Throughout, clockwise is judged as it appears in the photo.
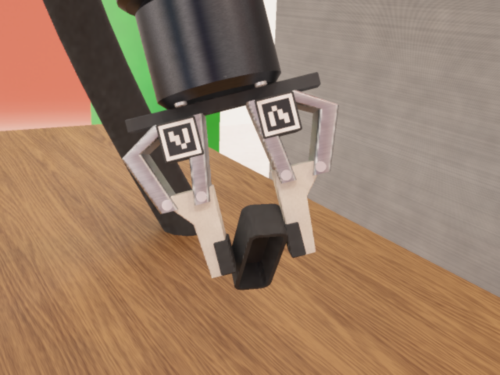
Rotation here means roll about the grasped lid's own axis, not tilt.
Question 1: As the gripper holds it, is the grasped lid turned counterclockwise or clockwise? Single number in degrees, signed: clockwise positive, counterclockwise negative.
18
